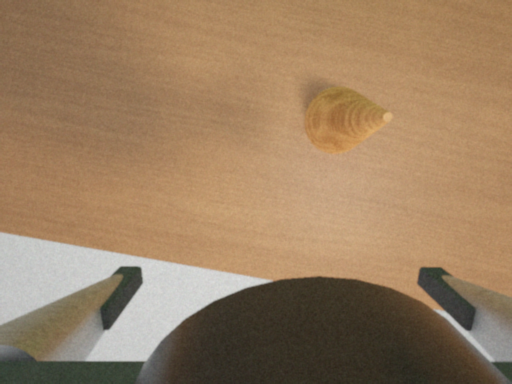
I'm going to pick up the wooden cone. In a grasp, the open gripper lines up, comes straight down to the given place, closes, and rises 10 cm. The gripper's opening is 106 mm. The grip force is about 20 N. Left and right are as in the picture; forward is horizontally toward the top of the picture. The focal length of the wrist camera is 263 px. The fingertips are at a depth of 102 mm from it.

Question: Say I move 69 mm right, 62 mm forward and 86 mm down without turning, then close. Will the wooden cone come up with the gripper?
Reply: Yes
